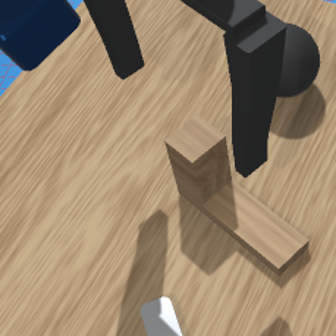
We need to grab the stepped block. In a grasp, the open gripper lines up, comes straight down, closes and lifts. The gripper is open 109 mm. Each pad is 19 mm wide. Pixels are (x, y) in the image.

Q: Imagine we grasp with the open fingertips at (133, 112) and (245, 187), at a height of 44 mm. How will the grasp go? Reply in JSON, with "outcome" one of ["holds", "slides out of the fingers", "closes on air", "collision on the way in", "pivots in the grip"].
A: {"outcome": "holds"}
